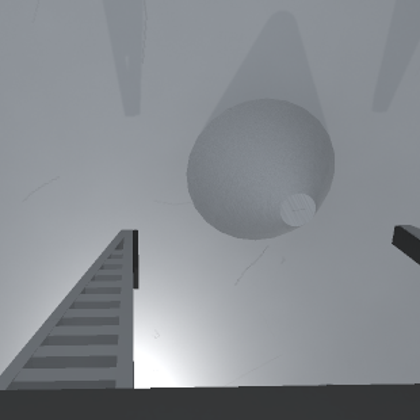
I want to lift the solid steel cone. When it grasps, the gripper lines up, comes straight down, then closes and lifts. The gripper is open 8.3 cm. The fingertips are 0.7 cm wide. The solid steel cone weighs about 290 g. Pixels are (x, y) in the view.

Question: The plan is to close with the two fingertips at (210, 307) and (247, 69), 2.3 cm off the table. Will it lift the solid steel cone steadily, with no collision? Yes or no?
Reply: No
